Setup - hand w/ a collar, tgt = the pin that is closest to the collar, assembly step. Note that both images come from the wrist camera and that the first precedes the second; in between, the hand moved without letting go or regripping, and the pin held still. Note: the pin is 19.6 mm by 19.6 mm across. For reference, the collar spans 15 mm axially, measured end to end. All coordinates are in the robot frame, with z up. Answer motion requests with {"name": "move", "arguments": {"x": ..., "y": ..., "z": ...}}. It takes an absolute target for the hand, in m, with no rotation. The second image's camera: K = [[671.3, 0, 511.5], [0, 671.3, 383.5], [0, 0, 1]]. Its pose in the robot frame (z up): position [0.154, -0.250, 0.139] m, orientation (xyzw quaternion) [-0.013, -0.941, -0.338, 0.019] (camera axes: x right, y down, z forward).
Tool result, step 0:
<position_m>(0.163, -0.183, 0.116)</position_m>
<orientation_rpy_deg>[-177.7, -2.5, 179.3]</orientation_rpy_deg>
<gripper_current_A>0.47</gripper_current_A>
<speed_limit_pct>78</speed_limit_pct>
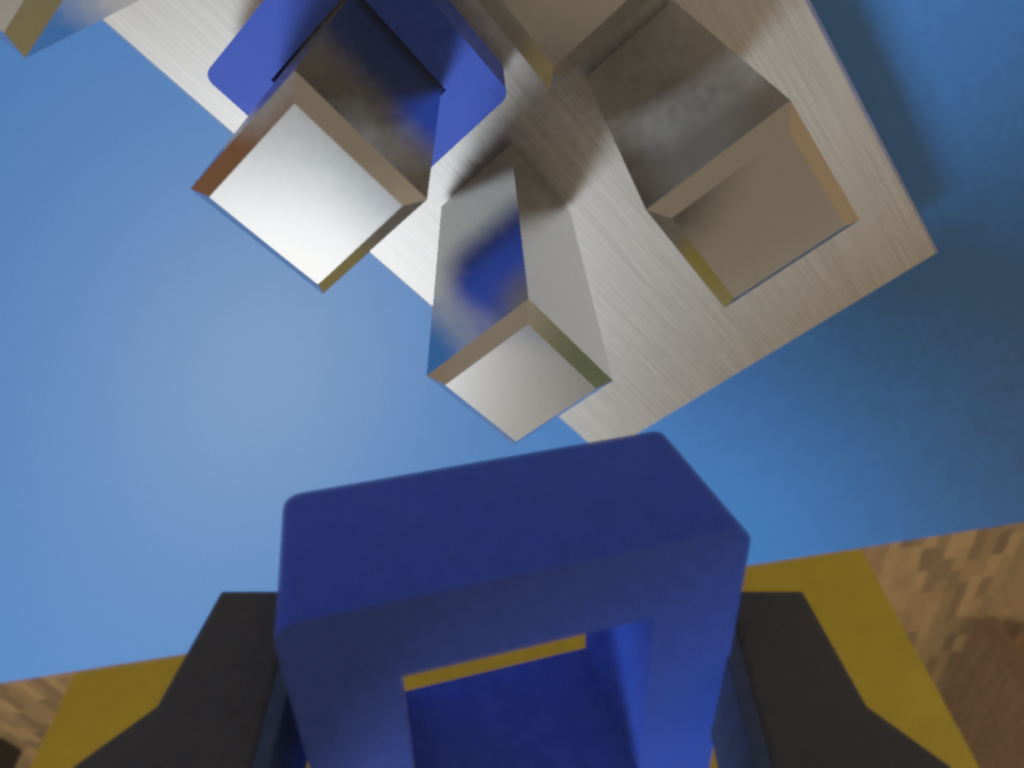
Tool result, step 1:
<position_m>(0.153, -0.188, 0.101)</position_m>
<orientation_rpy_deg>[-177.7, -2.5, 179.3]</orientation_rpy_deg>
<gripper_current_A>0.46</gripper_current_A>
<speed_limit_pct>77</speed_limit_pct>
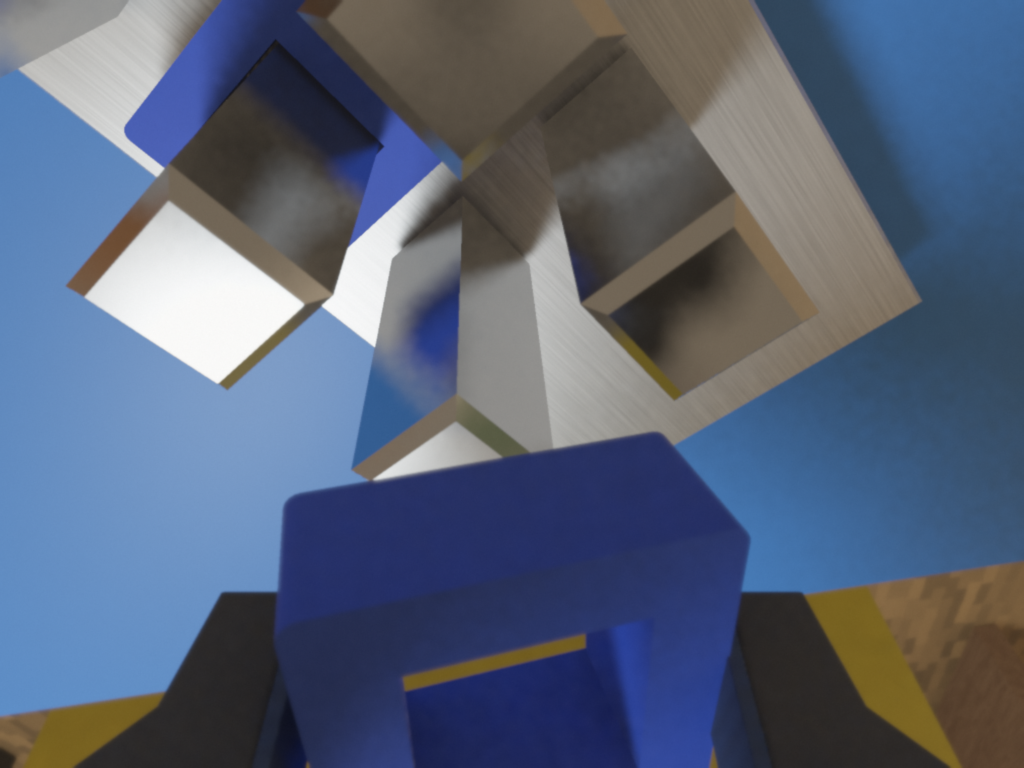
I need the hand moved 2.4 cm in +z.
{"name": "move", "arguments": {"x": 0.153, "y": -0.188, "z": 0.125}}
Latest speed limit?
77%
